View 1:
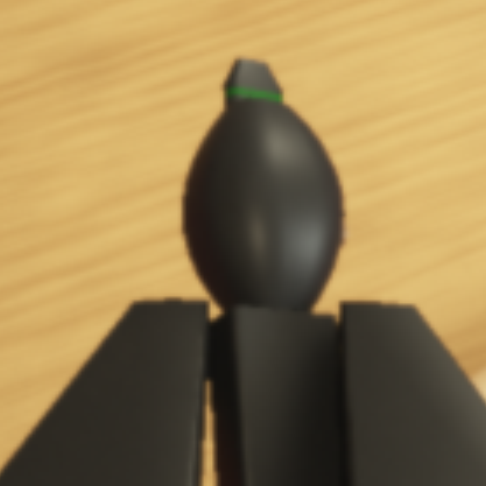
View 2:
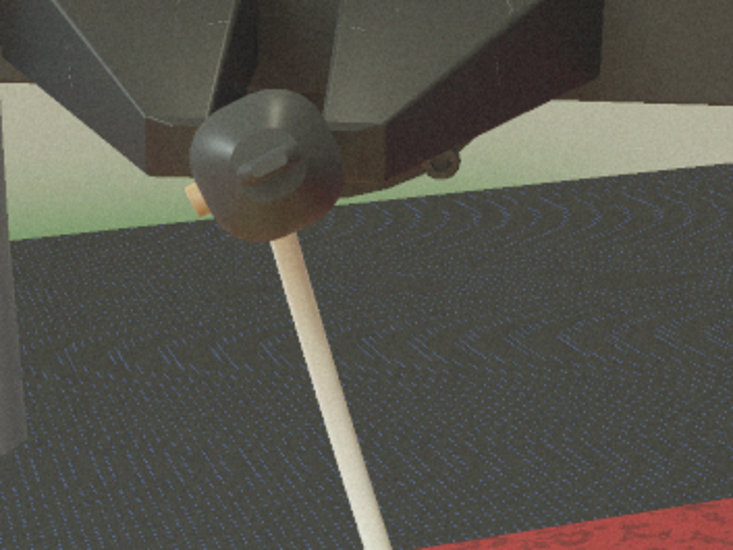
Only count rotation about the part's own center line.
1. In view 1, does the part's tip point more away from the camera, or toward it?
away

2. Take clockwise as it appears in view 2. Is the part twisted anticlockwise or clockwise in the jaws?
anticlockwise
